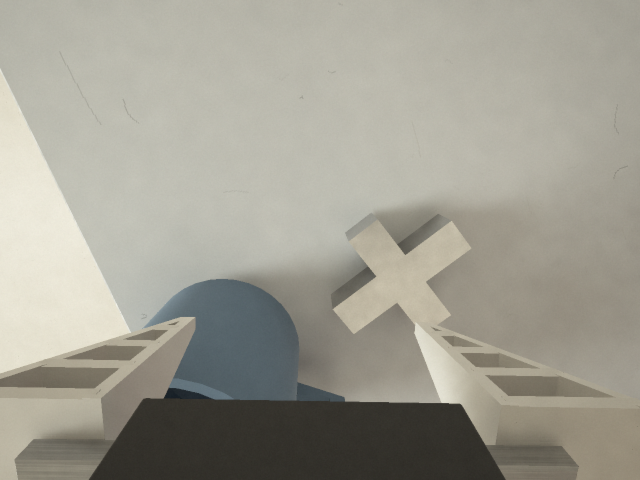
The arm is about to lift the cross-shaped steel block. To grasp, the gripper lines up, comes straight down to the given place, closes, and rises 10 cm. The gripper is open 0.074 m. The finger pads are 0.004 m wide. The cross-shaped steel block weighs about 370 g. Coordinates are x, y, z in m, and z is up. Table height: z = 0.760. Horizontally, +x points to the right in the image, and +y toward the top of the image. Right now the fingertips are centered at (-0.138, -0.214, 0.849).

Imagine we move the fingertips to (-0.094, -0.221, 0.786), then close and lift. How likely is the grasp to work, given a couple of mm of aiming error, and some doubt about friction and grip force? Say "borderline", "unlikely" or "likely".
unlikely

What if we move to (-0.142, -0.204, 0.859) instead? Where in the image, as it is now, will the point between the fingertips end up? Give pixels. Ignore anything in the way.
(292, 307)

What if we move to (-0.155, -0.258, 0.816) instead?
(269, 386)

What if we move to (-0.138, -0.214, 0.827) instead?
(306, 301)

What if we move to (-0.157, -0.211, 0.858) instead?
(245, 329)

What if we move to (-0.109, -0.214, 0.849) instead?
(391, 324)

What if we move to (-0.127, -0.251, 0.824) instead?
(334, 380)

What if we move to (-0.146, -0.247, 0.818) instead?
(288, 364)
